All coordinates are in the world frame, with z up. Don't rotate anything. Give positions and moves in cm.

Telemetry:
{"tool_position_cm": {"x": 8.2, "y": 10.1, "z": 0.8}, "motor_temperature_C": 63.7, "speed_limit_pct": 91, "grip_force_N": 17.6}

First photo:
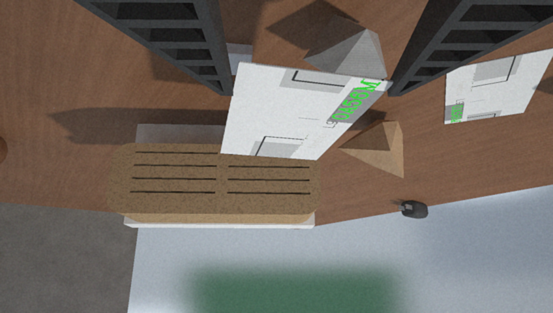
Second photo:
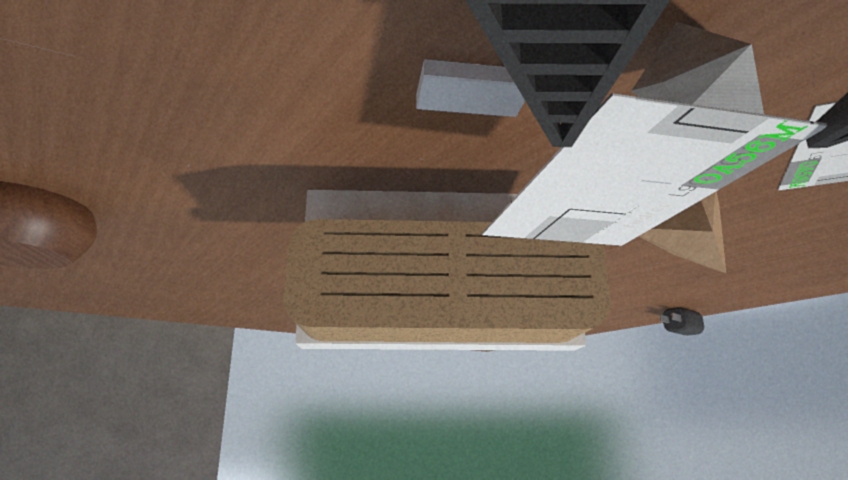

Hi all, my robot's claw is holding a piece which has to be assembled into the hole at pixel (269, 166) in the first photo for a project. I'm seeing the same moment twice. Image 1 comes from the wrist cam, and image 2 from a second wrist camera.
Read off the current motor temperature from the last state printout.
63.7 C
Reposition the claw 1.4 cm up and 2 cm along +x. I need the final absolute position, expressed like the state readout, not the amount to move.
{"x": 10.2, "y": 10.1, "z": 2.2}
